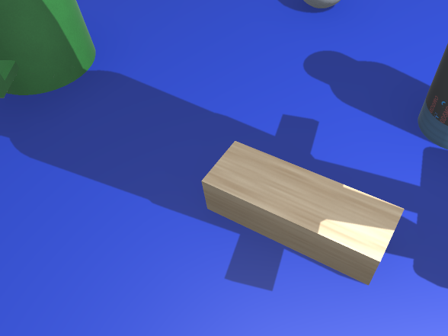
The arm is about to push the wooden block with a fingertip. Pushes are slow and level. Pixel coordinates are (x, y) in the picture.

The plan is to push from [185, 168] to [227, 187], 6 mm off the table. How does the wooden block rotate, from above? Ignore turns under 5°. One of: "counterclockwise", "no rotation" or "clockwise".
no rotation
